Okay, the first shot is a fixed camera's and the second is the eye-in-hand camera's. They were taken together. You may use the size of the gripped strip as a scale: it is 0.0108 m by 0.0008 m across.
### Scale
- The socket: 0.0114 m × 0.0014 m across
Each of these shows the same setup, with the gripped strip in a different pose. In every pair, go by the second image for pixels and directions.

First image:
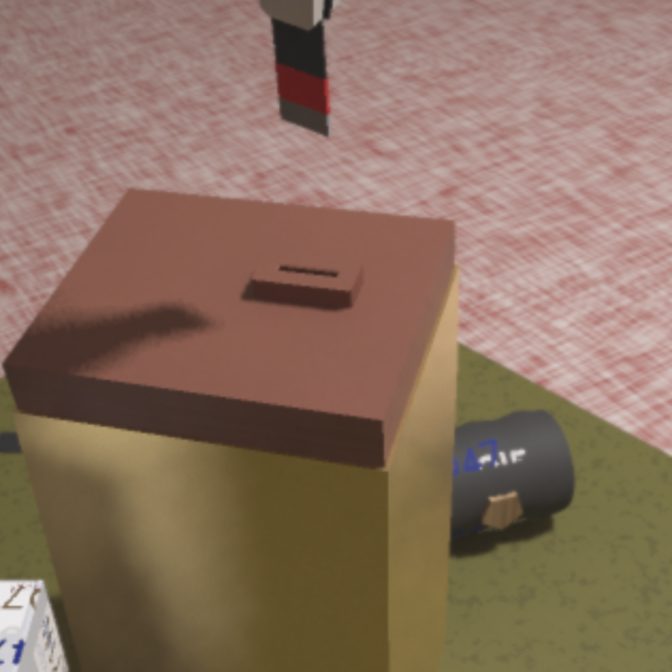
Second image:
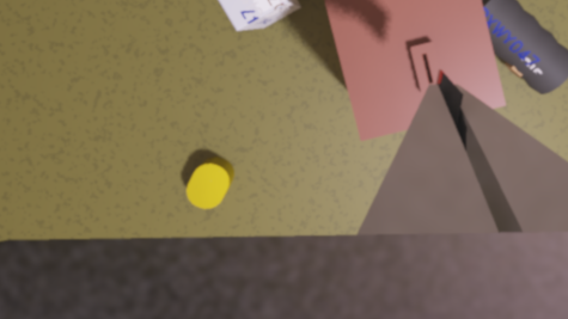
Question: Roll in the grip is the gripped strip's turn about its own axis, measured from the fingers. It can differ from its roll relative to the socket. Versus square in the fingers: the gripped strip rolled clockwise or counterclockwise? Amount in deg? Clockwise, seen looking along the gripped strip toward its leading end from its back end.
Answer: 11.4° clockwise

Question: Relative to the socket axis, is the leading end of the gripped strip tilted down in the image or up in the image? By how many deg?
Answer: 0.0°

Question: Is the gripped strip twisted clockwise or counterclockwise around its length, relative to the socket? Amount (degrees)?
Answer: 24.9° clockwise
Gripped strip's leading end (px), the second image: [436, 85]
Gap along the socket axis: 0.029 m

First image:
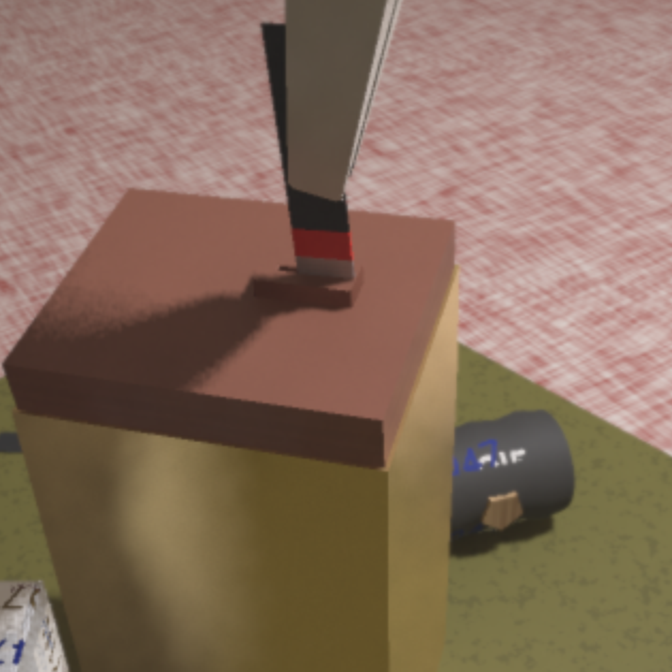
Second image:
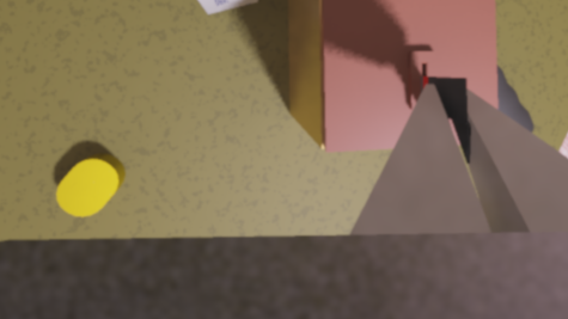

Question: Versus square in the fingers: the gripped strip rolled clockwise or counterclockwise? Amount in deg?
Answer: 0.8° counterclockwise

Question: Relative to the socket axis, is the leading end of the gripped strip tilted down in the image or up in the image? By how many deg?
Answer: 1.6° down

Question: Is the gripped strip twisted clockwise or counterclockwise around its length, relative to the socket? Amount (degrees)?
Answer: 0.0°
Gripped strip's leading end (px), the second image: [422, 92]
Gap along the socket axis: 0.000 m

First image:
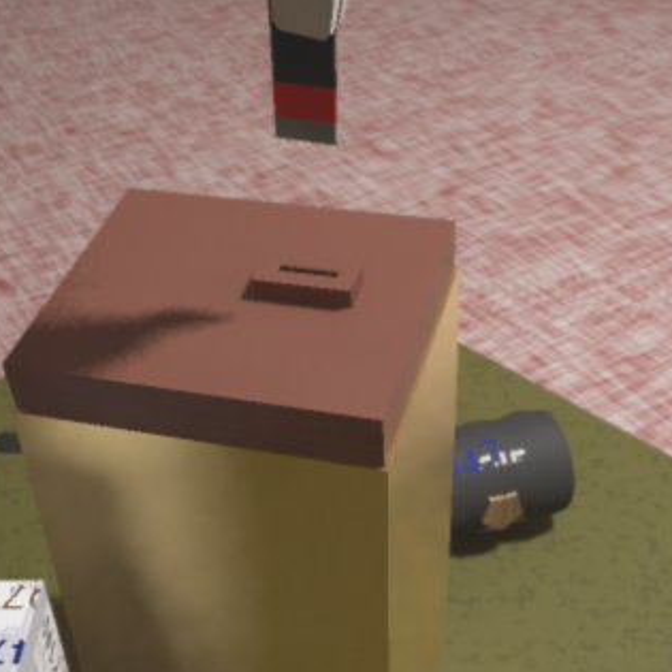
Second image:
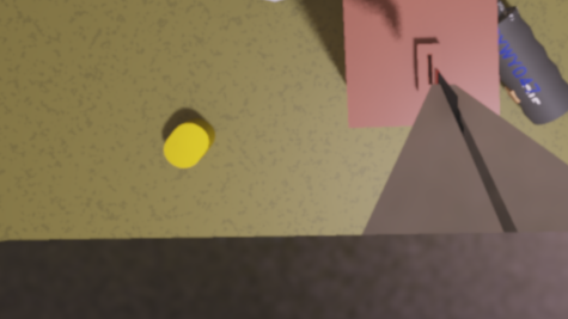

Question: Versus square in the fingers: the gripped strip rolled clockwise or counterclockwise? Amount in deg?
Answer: 0.0°

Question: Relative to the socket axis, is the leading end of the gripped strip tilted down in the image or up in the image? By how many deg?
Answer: 2.2° up

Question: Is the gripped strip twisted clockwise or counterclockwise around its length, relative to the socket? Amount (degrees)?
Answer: 1.6° clockwise
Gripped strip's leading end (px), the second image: [435, 84]
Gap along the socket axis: 0.027 m

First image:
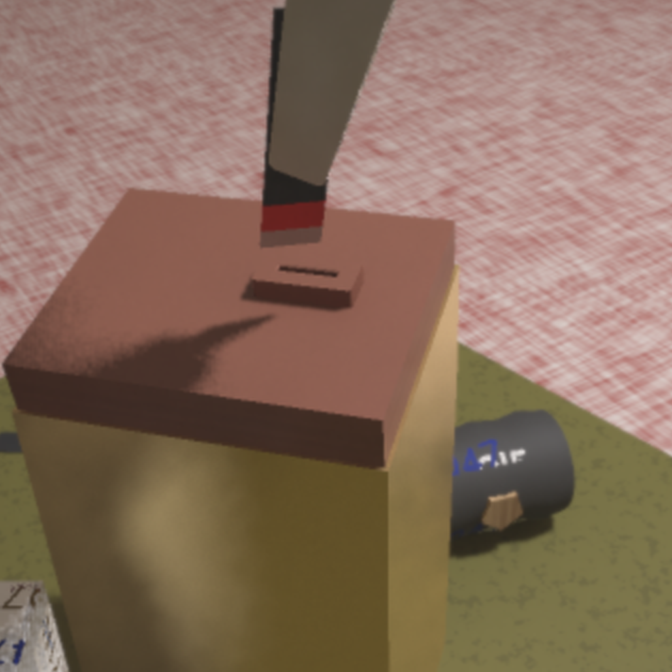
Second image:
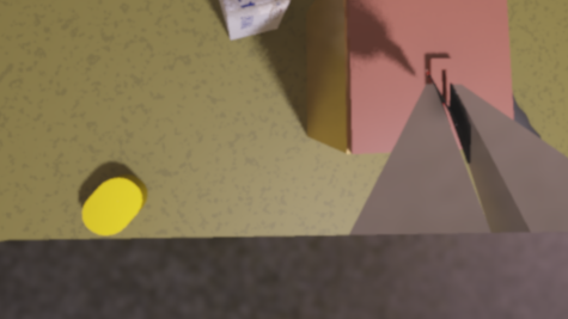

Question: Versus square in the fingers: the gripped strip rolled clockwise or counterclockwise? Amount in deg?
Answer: 28.0° counterclockwise

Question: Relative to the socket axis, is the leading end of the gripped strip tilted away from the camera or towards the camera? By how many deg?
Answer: 11.5° away

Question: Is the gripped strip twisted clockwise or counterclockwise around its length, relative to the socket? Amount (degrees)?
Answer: 28.0° counterclockwise
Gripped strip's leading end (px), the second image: [433, 84]
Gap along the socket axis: 0.011 m
